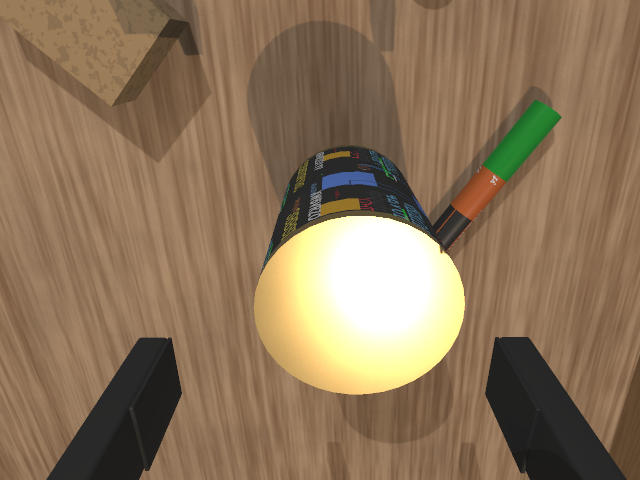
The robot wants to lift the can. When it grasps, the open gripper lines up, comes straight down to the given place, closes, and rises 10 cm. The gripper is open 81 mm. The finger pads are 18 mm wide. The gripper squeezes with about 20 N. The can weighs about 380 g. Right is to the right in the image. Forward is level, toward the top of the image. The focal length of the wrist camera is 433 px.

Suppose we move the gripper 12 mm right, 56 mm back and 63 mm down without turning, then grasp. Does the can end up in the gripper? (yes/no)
no

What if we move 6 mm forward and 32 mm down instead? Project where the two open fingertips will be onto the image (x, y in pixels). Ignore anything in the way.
(206, 286) and (459, 284)

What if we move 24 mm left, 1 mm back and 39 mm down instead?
(145, 290) and (380, 289)

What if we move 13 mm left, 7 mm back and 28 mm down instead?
(167, 325) and (415, 324)
